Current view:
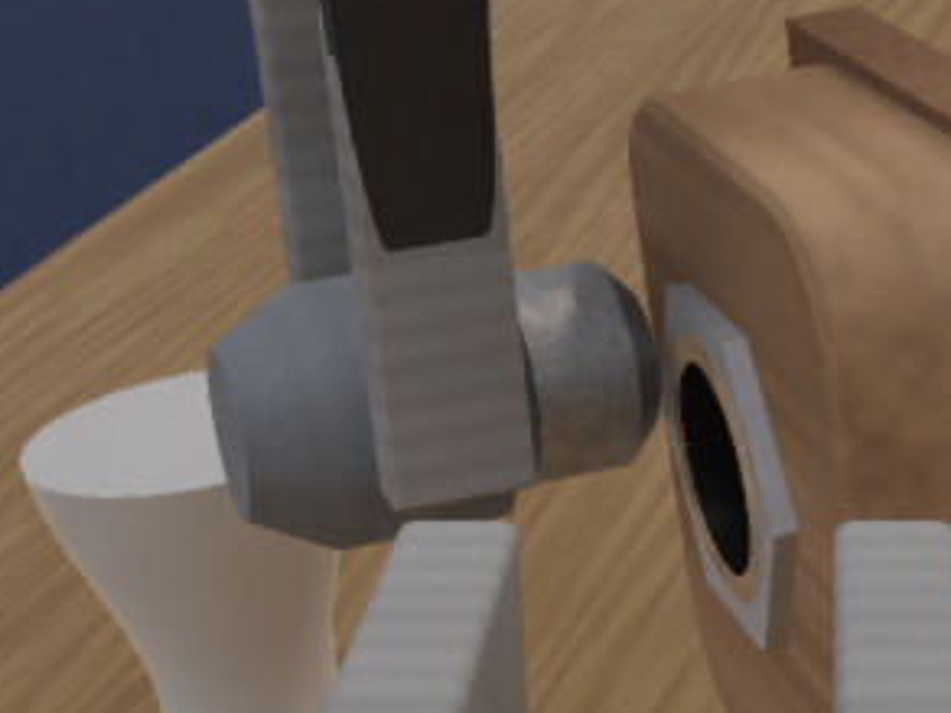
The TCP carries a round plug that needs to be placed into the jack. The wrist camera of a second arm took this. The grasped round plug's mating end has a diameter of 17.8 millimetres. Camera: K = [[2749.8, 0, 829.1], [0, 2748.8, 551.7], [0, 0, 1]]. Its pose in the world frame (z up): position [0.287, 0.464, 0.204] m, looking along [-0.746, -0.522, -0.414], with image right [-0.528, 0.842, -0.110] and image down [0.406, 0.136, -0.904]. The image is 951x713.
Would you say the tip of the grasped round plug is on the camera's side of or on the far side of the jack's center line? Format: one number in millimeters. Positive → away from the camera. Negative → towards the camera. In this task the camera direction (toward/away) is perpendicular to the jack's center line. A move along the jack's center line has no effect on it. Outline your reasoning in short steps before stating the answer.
Leading end at (636, 357), jack at (714, 469)
Gap along the axis ≈ 1.7 mm
Pushed straight in, it lands at (654, 353)
Its miss has a component of 32.2 px away from the camera
Scale that way ≈ 2.64 px/mm
Offset = 32.2 / 2.64 = 12.2 mm
Final answer: 12.2

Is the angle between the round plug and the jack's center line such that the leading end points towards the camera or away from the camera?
Away

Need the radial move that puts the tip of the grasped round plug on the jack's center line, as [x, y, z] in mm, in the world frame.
[9.5, 11.9, -5.3]

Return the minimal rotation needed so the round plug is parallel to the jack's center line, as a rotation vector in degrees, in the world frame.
[2, 3, -3]

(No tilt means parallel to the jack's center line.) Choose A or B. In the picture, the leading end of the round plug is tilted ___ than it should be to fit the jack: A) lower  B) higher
A

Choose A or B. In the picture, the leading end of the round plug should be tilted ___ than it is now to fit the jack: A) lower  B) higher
B

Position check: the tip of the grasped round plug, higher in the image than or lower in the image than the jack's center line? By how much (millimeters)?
10.5 mm higher

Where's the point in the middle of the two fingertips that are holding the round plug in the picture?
(414, 437)

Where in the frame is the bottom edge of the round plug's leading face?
(650, 429)

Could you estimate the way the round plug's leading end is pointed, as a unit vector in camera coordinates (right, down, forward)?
[0.92, -0.20, 0.33]

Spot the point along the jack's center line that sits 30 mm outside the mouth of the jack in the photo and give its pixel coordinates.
(353, 554)
